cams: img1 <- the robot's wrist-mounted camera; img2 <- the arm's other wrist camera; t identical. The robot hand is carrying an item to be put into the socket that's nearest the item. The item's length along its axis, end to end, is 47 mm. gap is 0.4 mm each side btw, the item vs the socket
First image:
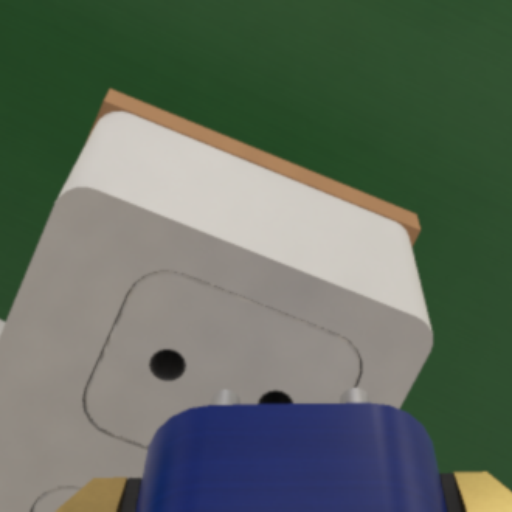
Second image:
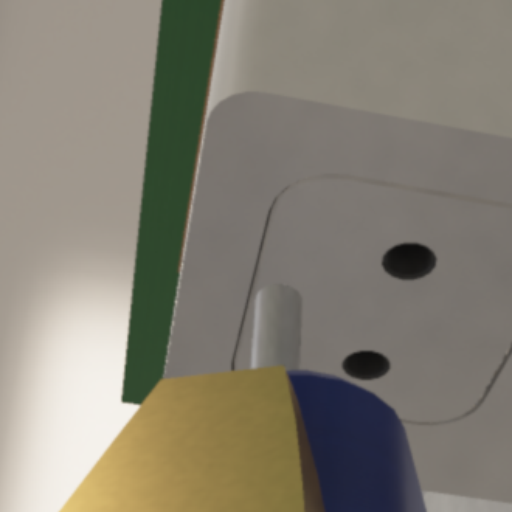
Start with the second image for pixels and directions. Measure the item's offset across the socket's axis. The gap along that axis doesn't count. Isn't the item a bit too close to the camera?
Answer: Yes
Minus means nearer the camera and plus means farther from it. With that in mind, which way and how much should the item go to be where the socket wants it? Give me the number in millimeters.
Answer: +9.5 mm
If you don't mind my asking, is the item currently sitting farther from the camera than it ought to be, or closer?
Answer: closer
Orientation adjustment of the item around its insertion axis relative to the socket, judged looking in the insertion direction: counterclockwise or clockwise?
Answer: clockwise
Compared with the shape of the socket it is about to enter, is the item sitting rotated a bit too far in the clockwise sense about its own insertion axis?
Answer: No
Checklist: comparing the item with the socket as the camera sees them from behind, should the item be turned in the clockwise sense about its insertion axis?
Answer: Yes
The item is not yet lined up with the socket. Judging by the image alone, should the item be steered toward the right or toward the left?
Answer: Toward the right
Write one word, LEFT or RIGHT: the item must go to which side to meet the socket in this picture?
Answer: RIGHT
